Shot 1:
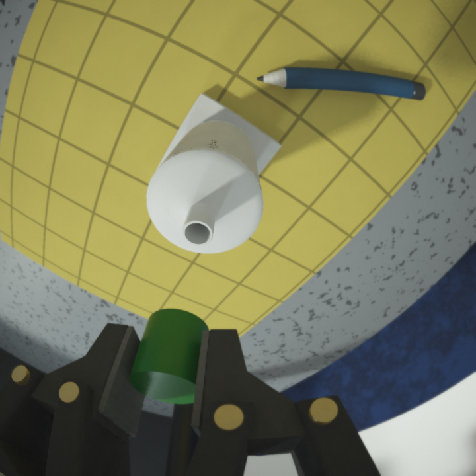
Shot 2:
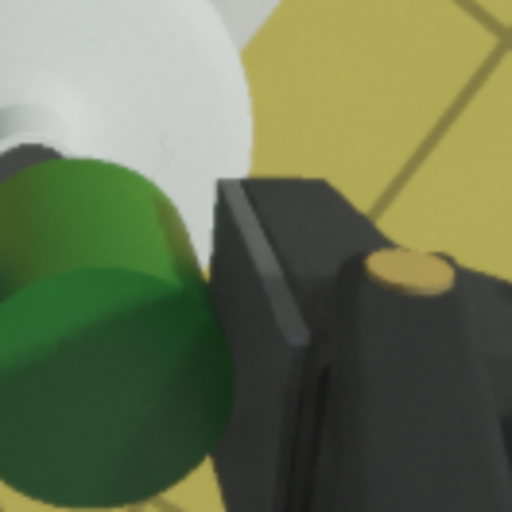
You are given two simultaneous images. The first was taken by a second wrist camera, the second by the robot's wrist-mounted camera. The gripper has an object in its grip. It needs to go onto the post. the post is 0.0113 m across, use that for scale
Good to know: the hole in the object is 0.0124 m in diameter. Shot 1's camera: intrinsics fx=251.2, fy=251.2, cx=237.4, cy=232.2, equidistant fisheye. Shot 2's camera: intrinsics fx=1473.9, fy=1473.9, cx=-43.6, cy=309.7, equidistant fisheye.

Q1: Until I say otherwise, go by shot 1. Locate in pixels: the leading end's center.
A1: (178, 329)
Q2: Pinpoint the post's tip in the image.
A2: (197, 233)
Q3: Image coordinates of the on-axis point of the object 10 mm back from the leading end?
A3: (171, 360)
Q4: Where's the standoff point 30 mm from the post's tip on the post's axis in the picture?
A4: (183, 299)
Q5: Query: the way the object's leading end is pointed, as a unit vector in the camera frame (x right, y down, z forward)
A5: [0.01, -0.49, 0.87]
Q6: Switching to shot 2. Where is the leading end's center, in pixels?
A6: (75, 266)
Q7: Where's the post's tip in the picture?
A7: (30, 190)
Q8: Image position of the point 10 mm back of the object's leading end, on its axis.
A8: (86, 332)
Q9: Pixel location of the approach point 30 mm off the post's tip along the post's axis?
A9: (50, 298)
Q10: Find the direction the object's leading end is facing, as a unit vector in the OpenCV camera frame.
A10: [0.00, -0.45, 0.90]
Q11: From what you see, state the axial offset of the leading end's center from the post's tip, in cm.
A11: 3.6
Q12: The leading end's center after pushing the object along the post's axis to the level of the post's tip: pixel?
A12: (45, 142)
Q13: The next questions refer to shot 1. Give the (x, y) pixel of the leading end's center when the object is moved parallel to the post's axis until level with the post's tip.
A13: (195, 244)
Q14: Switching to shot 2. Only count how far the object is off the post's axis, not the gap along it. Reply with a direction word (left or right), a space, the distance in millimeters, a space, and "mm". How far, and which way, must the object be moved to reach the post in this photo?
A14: left 2 mm
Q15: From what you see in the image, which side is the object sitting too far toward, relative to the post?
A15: The right
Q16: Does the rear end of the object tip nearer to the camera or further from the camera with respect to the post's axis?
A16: further
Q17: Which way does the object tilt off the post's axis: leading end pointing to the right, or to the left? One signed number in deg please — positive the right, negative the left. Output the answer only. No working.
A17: 1
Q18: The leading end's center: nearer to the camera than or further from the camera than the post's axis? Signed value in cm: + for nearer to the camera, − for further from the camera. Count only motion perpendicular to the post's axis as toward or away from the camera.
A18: 0.4
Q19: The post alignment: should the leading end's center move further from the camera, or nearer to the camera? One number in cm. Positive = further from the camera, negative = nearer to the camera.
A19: 0.4
